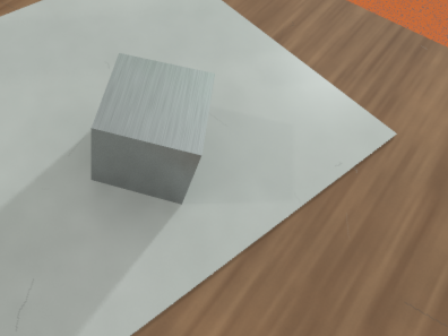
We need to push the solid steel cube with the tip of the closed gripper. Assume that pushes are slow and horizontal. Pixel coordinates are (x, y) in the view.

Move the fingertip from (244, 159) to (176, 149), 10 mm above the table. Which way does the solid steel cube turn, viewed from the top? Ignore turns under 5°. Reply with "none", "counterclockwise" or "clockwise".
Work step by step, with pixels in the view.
In the view, it goes mostly left.
The center of mass is at (150, 129). Projected to the push's height, it's at (147, 144).
The push's line passes through the center of mass.
Pushing left, through the center of mass, slides it with almost no turn.
Answer: none
